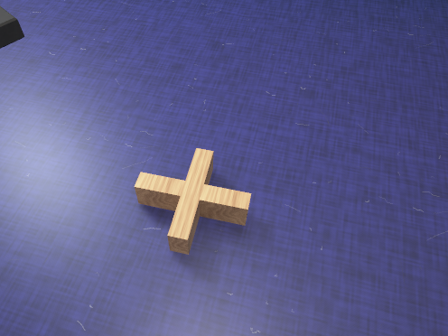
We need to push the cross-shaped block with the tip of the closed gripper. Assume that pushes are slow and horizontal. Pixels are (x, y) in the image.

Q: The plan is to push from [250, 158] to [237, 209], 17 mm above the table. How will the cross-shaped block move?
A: It slides, and turns clockwise by about 20° (seen from above).
